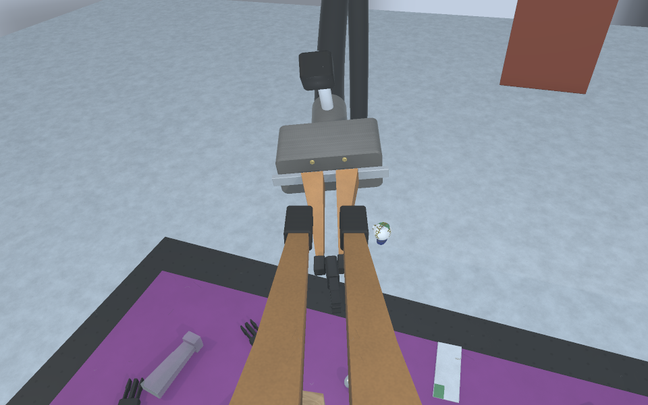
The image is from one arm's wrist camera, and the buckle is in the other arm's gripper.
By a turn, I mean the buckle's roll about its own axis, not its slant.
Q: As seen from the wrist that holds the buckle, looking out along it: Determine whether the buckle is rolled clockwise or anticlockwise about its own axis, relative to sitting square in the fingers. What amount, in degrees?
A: anticlockwise, 5°
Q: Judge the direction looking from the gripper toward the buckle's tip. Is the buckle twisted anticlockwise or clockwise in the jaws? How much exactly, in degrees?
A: anticlockwise, 5°
